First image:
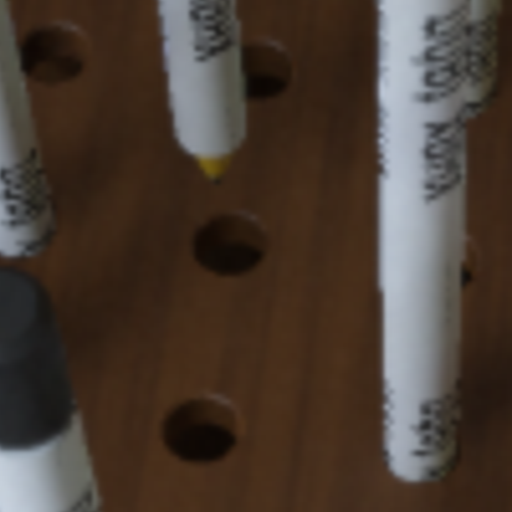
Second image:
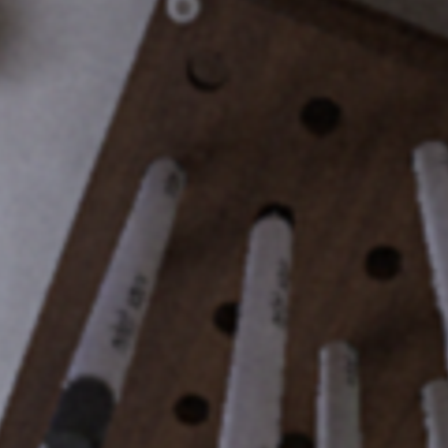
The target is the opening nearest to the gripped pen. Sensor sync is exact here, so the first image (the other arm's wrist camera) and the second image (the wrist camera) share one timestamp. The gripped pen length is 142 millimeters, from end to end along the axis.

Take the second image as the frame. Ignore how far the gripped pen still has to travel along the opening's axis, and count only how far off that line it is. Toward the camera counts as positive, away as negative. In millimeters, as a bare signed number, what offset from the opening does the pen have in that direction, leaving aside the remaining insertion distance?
3.7
